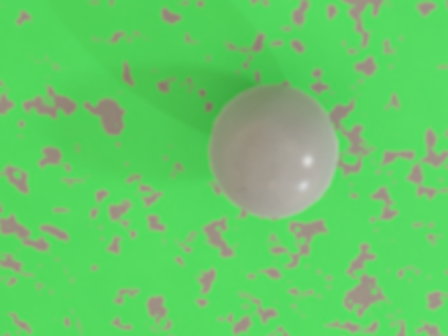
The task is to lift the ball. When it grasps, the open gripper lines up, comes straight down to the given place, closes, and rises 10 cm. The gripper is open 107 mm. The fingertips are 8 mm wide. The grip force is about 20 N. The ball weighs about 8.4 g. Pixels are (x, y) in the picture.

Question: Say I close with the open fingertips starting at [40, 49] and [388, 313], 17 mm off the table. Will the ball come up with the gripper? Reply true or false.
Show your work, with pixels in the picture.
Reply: Way in: clear.
The fingers overlap it by 9 mm from their tips.
They meet a corner or a slope.
That's too steep for friction to hold.
Answer: false
